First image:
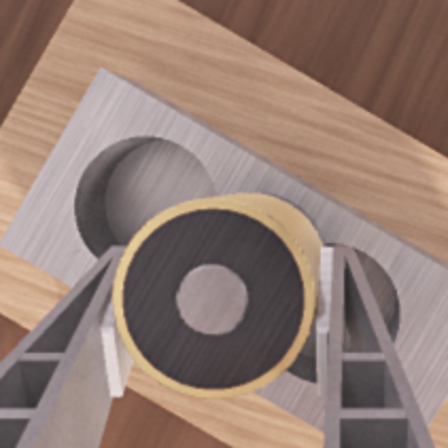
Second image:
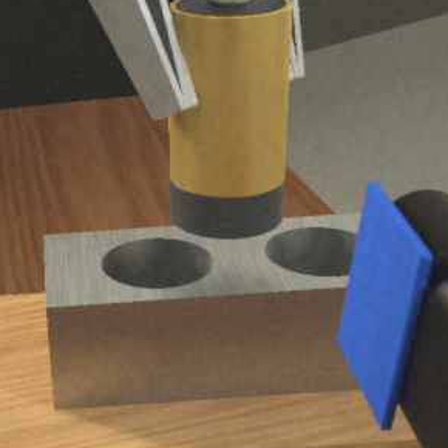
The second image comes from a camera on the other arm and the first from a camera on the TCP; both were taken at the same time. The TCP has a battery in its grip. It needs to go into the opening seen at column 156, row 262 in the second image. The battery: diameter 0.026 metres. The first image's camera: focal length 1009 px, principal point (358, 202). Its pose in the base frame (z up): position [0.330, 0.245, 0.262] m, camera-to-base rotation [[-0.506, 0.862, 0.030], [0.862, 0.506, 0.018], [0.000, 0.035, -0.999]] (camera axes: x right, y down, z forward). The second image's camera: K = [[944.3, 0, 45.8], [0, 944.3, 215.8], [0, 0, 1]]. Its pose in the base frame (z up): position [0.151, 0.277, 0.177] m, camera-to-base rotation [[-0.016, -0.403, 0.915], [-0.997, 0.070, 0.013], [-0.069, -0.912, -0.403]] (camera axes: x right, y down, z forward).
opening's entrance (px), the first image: (328, 314)
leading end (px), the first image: (256, 264)
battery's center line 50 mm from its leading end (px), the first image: (213, 299)
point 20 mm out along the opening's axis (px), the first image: (325, 331)
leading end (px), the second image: (225, 216)
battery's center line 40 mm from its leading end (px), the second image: (229, 49)
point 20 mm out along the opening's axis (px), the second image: (154, 185)
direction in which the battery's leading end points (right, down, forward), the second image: [0.06, 0.91, 0.41]
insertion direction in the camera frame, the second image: [0.07, 0.91, 0.40]
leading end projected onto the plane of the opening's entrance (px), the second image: (225, 262)
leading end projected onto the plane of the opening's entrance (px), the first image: (262, 258)

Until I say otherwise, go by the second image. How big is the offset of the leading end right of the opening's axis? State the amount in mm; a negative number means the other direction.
16.4
